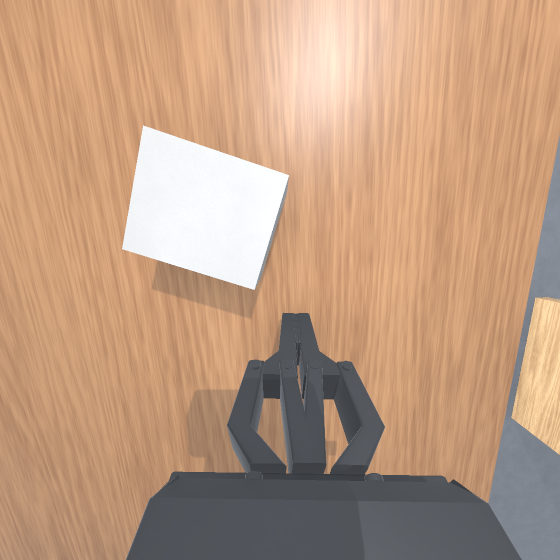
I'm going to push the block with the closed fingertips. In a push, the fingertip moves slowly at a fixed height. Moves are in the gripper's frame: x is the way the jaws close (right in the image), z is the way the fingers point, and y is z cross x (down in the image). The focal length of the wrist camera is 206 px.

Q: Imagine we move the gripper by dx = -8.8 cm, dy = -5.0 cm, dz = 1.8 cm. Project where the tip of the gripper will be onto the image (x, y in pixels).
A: [157, 242]

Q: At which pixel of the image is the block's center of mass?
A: [214, 217]

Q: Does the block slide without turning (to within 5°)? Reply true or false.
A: false

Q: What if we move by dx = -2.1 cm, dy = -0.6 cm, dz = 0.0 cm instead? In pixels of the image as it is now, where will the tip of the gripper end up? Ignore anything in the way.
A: [263, 317]

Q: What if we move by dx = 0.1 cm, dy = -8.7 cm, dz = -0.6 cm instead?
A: [307, 184]

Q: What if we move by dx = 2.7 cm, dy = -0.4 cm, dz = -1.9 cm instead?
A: [343, 343]

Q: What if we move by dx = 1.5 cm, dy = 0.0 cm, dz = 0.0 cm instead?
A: [316, 325]
